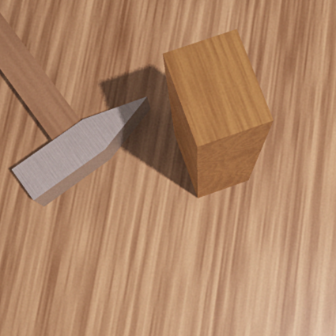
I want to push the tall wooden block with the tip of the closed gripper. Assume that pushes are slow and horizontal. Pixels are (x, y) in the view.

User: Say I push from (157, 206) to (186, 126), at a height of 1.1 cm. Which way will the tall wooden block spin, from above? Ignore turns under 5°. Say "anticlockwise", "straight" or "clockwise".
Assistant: clockwise
